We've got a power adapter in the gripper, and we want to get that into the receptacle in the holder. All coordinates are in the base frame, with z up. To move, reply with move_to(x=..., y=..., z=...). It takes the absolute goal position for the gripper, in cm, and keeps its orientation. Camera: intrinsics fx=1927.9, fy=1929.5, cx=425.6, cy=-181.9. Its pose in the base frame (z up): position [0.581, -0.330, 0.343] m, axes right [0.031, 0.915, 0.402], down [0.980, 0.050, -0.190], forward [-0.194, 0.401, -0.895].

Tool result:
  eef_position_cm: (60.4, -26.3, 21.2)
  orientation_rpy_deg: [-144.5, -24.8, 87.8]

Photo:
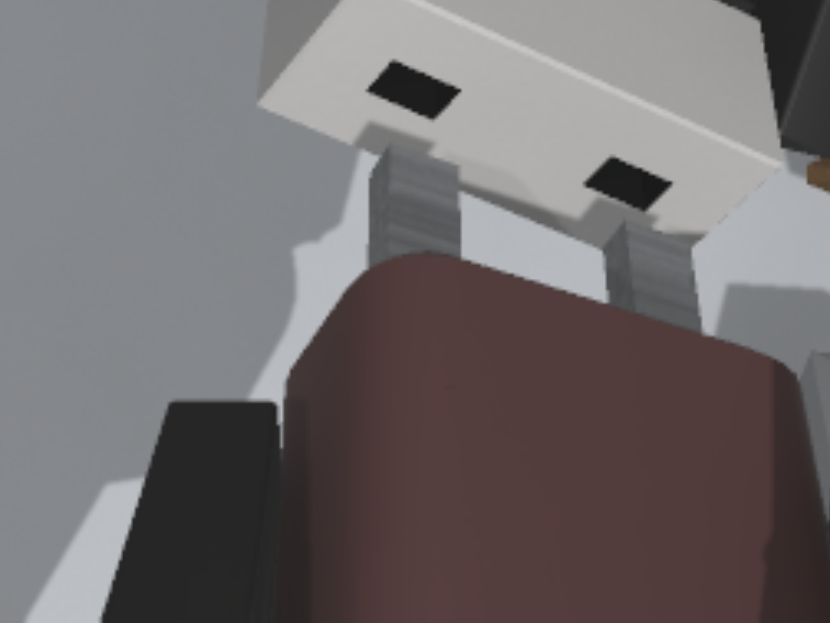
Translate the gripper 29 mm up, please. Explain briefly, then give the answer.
Now at (60.4, -26.3, 21.2)
Move by (0.0, 0.0, 2.9)
x: 60.4 + 0.0 = 60.4
y: -26.3 + 0.0 = -26.3
z: 21.2 + 2.9 = 24.1
Answer: move_to(x=60.4, y=-26.3, z=24.1)
